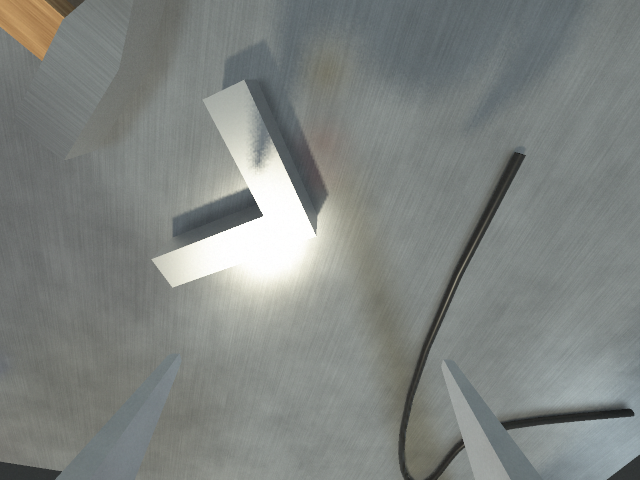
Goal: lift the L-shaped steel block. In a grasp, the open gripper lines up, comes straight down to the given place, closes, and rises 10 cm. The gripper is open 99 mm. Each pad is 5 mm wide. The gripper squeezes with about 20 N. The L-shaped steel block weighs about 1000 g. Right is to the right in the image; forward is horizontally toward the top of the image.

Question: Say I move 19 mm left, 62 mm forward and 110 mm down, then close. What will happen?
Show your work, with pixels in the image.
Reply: Open fingertips: (203, 137) and (368, 140)
Their height above the table: 8 mm
Way in: clear.
The fingers overlap it by 23 mm from their tips.
Width at the pads: 26 mm
Once gripped, the pads press on it about 10° from head-on.
Weight: about 1000 g
Center of mass: (246, 205), 41 mm horizontally from the middle of where it's gripped
That's more twist than the pads can resist.
Answer: It swings in the fingers, since they grip too far from its center of mass.

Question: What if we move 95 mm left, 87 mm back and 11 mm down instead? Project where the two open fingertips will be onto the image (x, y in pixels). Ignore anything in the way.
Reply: (48, 453) and (229, 458)

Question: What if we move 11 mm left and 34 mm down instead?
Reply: (187, 300) and (395, 304)

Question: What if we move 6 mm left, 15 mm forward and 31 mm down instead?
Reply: (189, 278) and (411, 282)
